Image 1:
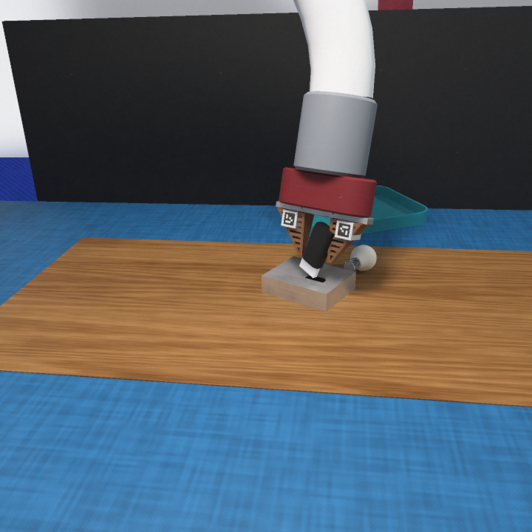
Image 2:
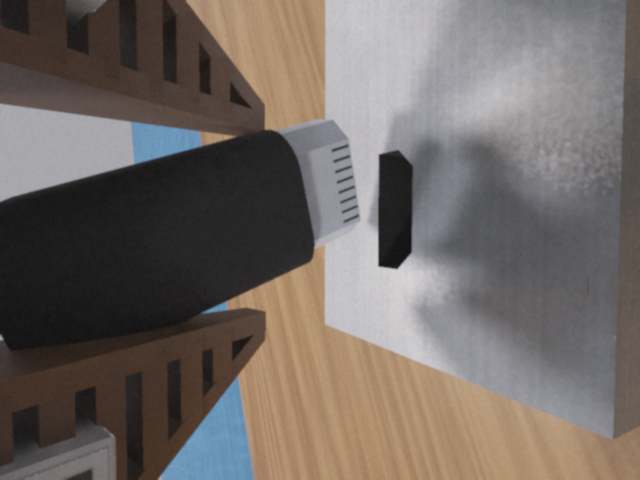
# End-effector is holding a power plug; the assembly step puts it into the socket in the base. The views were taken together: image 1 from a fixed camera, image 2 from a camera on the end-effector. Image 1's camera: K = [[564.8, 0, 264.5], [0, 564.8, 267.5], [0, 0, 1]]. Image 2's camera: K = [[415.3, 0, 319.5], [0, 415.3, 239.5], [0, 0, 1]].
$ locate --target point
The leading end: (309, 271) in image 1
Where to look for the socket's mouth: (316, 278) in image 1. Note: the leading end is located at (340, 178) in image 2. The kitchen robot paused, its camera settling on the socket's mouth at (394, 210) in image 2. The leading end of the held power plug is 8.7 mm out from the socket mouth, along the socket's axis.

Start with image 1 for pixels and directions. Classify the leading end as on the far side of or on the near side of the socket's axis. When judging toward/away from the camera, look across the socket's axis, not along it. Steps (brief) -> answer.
Image 1: leading end at (309, 271), socket at (316, 278)
Image 2: leading end at (340, 178), socket at (394, 210)
Let g be the gap along the axis, d the offset away from image 1's camera, and s the offset to the right in image 1
s ≈ -7.3 mm
In image 1 it looks 7.4 mm out along the axis: 0.9 g + 0.43 d = 7.4
In image 2 it looks 9.7 mm out along the axis: 0.76 g - 0.54 d - 0.36 s = 9.7
Solving: g = 8.7 mm, d = -0.9 mm
So: Near side

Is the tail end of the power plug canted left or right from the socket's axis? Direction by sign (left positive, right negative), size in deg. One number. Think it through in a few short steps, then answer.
Leading end at (309, 271)
50 mm back along its center line: (324, 230)
If it were straight, that would be at (309, 224)
The difference has a component of 15.4 px right
At about 1.04 px/mm, that's 15.4 / 1.04 = 14.8 mm
Its tail end leans asin(14.8 / 50) = 17° that way, so its leading end points left
So: -17

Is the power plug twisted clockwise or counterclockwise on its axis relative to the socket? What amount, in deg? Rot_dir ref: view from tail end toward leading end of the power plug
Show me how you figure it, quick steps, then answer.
Across its leading end, its midline runs from (302, 265) to (316, 277)
Matched to the socket, that would run from (300, 265) to (317, 276)
So it's rolled about 12° clockwise
So: Clockwise, 12°

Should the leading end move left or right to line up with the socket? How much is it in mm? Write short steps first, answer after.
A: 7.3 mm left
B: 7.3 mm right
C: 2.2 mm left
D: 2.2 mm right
Leading end at (309, 271), socket at (316, 278)
Gap along the axis ≈ 8.7 mm
Pushed straight in, it lands at (308, 278)
Its miss has a component of 7.2 px left
Scale that way ≈ 0.99 px/mm
Offset = 7.2 / 0.99 = 7.3 mm
So: B

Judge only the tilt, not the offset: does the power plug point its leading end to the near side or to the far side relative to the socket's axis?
Far side

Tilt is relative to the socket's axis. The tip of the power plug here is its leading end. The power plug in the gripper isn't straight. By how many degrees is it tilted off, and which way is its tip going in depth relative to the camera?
10°, tip away from the camera
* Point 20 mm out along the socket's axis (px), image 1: (316, 260)
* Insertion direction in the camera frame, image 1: [0.03, 0.91, 0.41]
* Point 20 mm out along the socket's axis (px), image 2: (296, 207)
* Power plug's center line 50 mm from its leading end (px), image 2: (24, 294)
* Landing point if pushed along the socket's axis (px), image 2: (378, 180)
